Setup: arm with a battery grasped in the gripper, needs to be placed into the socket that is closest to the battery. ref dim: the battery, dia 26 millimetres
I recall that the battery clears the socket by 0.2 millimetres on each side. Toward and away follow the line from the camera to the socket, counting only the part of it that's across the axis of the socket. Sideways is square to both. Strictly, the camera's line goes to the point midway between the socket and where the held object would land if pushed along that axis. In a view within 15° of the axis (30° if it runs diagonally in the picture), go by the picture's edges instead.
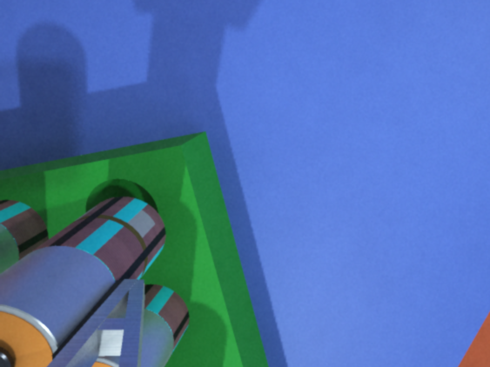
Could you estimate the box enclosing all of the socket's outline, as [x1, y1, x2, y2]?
[85, 178, 158, 247]
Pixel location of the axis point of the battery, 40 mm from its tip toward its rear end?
[30, 324]
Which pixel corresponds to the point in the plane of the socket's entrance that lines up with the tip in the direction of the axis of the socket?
[142, 219]
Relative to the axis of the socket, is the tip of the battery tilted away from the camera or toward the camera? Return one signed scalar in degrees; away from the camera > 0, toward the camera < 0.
+4
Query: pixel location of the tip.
[125, 232]
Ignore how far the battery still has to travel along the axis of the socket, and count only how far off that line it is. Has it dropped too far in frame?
Yes
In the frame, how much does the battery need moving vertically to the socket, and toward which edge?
6.0 mm, toward the top edge
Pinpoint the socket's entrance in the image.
[122, 213]
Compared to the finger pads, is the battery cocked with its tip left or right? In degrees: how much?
0 degrees
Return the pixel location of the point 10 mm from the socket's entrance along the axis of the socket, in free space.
[102, 227]
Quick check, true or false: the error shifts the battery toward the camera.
True
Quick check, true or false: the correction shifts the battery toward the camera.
False
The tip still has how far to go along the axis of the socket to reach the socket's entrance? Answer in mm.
9.6 mm
